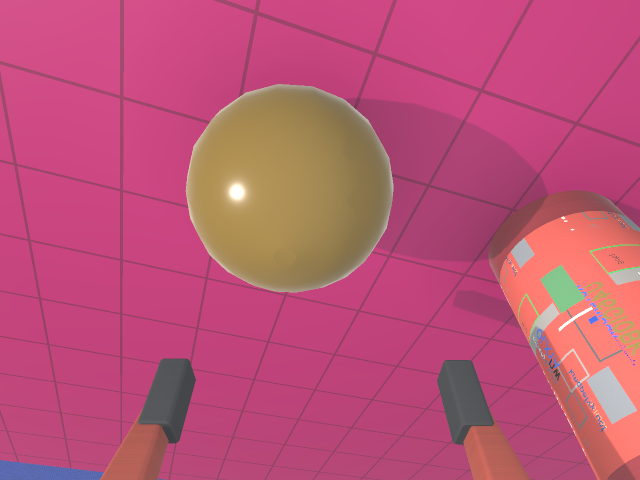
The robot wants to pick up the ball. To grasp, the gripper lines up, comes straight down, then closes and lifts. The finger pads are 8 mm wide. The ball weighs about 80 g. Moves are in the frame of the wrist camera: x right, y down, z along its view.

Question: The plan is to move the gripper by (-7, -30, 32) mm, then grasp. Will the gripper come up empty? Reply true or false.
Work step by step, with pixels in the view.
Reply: Open fingertips: (201, 259) and (393, 260)
Their height above the table: 30 mm
Way in: clear.
The fingers overlap it by 19 mm from their tips.
They meet a corner or a slope.
That's too steep for friction to hold.
Answer: true

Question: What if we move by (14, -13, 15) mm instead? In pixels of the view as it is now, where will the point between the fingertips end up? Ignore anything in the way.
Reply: (358, 313)

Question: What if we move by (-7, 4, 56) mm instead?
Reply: (301, 335)
